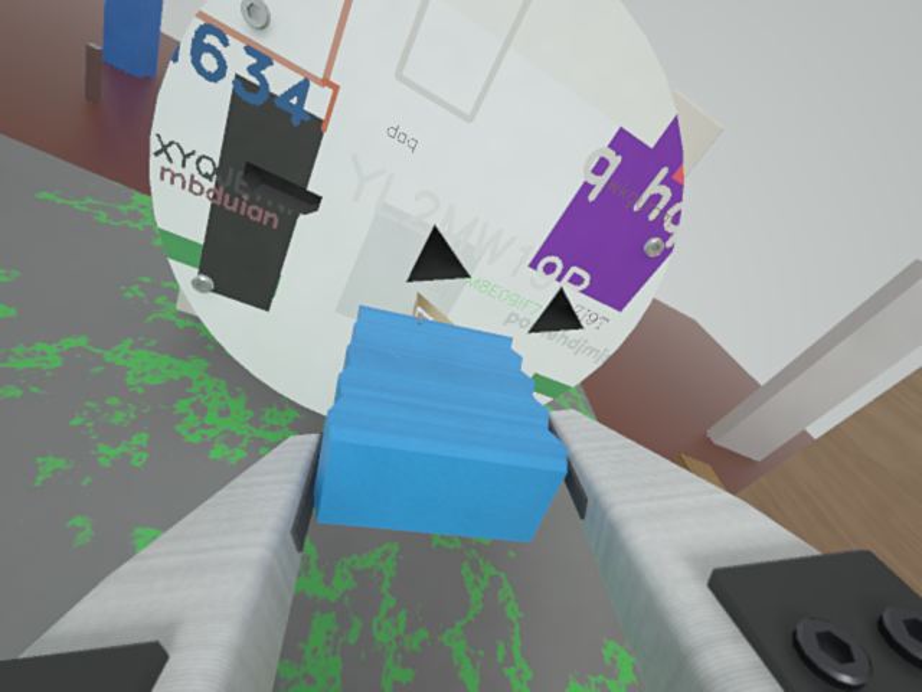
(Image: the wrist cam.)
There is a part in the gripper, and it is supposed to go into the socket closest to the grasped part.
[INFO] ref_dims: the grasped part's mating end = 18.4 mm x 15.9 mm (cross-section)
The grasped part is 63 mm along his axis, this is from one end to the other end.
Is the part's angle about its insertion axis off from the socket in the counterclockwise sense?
Yes.
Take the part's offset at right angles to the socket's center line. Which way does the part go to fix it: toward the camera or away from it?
Toward the camera, 7.4 mm.
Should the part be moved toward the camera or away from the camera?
toward the camera
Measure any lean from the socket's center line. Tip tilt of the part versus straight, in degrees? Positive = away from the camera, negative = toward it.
+8°
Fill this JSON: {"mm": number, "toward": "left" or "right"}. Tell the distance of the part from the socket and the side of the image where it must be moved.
{"mm": 4.1, "toward": "right"}
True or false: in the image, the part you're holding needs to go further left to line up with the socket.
False
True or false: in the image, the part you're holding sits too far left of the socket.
True
